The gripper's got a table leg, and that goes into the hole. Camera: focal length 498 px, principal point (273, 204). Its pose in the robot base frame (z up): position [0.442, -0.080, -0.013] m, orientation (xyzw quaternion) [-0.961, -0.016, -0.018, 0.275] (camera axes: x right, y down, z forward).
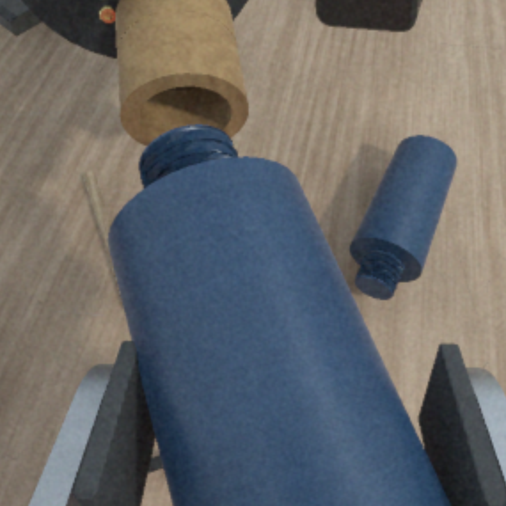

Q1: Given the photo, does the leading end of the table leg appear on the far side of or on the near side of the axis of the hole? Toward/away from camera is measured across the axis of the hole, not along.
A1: near side

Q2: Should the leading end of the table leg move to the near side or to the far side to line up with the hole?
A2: far side

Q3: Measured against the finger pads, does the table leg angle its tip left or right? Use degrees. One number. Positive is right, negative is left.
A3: -21.7

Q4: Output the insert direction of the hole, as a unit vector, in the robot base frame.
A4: [-0.20, 0.98, 0.09]

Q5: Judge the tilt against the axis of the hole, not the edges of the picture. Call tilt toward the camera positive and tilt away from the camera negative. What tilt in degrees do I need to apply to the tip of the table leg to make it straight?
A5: +7.1°

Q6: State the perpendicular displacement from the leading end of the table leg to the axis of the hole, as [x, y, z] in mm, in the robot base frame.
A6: [0.6, 0.7, -6.2]

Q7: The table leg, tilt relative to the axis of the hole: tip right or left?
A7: left

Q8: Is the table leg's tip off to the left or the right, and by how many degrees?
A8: The left, 10.1°

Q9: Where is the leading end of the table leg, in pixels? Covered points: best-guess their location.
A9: (186, 157)

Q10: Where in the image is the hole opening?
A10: (186, 116)

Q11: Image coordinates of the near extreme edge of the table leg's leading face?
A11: (181, 126)

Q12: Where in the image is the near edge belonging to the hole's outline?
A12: (182, 86)

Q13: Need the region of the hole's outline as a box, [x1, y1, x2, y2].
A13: [139, 86, 231, 142]

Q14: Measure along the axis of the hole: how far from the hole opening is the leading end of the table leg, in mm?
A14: 13 mm

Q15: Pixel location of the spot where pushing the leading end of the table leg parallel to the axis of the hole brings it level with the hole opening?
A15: (178, 95)
